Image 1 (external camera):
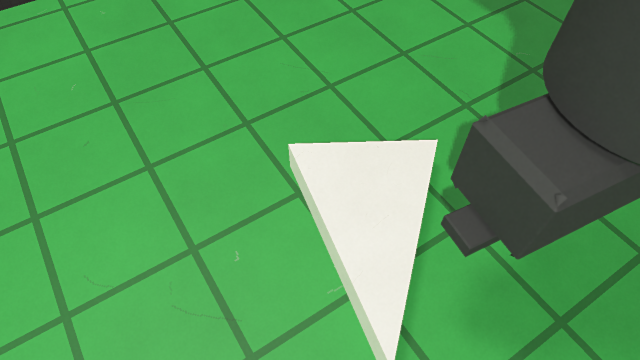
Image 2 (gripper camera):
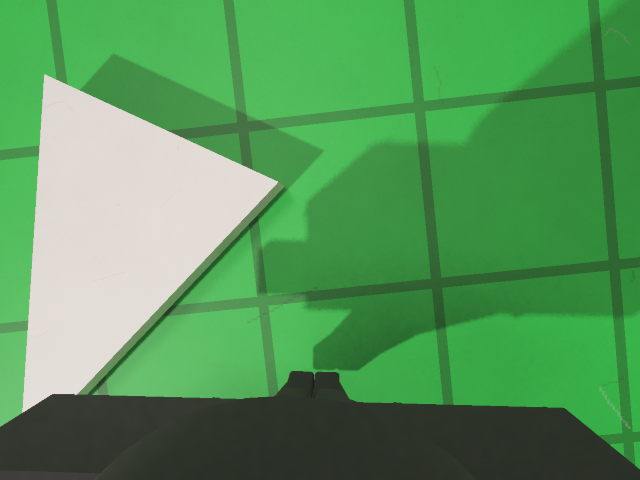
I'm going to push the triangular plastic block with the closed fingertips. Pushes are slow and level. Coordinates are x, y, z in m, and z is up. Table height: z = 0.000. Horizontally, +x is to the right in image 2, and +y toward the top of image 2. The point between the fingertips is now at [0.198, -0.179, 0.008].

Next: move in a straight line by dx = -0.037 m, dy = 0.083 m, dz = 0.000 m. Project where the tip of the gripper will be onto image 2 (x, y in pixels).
[184, 97]

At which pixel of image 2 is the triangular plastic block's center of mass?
[126, 238]

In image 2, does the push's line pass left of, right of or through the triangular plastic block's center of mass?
Right of it

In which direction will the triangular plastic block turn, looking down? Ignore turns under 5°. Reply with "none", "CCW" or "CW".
CCW

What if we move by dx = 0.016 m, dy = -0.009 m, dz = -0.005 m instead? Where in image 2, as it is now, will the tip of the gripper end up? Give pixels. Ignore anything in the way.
[368, 408]

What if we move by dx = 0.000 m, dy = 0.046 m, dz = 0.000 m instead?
[314, 226]
